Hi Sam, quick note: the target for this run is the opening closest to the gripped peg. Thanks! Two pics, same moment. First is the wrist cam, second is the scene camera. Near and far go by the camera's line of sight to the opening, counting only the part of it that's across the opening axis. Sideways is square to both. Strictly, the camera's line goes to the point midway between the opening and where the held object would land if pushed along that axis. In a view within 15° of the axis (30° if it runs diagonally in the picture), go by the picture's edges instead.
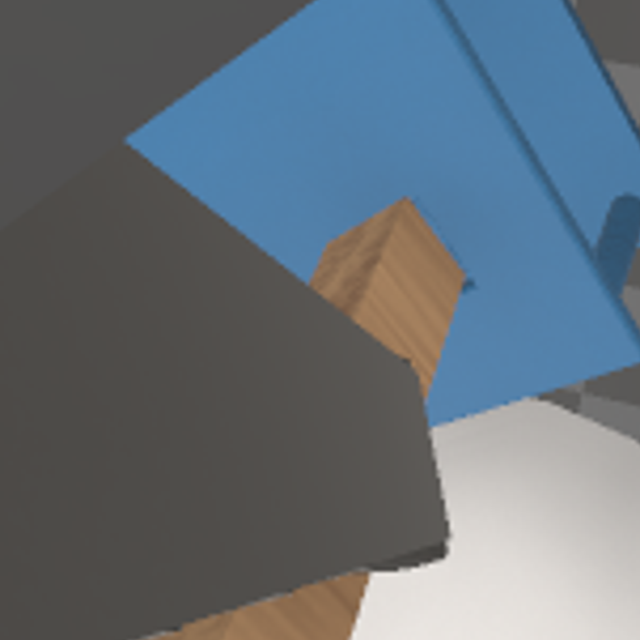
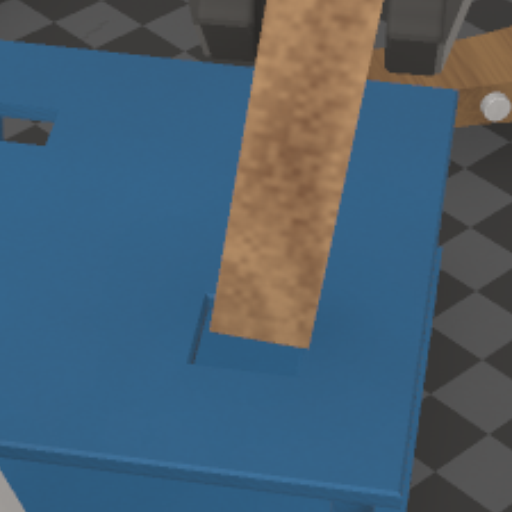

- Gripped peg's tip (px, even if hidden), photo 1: (397, 255)
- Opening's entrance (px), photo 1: (404, 263)
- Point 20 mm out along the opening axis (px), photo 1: (347, 369)
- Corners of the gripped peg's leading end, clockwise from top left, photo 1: (338, 241), (406, 201), (457, 269), (389, 306)
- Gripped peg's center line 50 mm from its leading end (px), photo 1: (275, 562)
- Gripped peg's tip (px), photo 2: (263, 312)
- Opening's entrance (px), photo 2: (251, 334)
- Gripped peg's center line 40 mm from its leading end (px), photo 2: (317, 30)
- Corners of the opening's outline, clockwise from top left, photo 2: (208, 295), (309, 307), (295, 374), (190, 361)
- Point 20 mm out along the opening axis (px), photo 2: (255, 197)
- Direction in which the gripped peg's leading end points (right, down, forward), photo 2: [-0.14, 0.76, 0.64]
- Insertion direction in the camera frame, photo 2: [-0.03, 0.78, 0.62]
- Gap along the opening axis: 1.9 mm
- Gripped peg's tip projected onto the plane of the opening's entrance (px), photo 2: (262, 324)
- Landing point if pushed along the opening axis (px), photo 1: (402, 246)
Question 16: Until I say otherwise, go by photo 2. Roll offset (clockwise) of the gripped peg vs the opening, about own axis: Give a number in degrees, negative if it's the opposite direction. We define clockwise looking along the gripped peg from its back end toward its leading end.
-3
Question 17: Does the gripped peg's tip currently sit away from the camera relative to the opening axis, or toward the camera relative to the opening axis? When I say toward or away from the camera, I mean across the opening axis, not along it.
Away
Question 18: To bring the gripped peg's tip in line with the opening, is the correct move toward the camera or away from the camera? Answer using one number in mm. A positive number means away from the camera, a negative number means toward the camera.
-1.8
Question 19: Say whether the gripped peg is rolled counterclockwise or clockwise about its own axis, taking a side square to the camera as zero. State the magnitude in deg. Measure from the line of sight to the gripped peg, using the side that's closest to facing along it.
Counterclockwise, 1°
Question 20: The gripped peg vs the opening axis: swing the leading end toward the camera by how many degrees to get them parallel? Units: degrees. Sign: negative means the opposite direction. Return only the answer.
1
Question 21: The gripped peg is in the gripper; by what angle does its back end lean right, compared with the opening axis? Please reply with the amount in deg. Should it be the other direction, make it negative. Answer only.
6
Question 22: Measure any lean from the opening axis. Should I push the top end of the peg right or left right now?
Left
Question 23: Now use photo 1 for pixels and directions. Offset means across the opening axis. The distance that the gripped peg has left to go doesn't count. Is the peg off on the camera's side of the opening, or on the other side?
the camera's side
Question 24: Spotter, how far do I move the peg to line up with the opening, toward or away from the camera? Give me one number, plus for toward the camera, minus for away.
-2.0 mm
